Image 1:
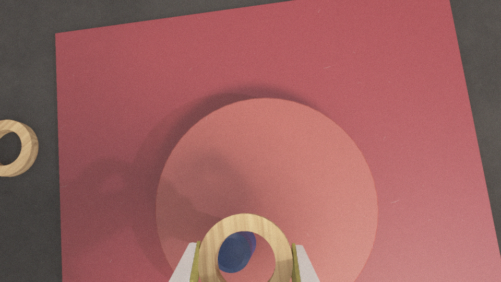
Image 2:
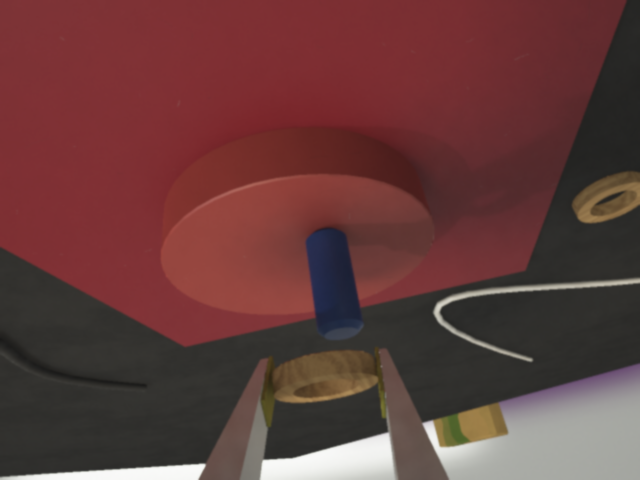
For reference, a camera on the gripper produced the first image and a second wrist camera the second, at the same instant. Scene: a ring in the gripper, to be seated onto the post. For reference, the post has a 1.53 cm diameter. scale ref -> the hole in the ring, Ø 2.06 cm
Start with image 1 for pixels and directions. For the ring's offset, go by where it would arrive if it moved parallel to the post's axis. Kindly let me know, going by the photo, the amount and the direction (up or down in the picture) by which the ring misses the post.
Down, 1 mm

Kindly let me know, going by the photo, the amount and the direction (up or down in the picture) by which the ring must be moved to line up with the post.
Up, 1 mm

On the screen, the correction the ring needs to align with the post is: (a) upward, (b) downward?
(a) upward

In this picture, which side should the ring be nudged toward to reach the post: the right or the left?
It should be nudged toward the left.

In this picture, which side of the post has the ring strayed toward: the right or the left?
It has strayed toward the right.
